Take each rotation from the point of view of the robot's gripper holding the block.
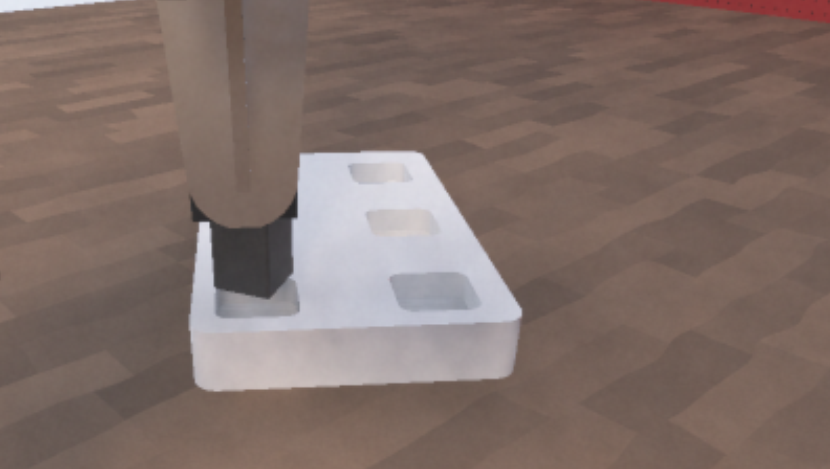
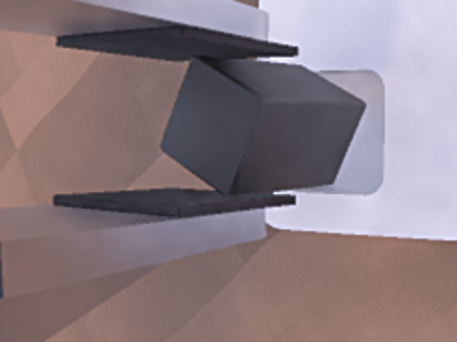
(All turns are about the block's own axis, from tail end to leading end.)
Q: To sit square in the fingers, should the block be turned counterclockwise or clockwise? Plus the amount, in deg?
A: counterclockwise, 26°
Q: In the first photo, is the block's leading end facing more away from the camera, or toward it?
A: away
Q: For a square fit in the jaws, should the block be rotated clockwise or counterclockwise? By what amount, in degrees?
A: counterclockwise, 26°
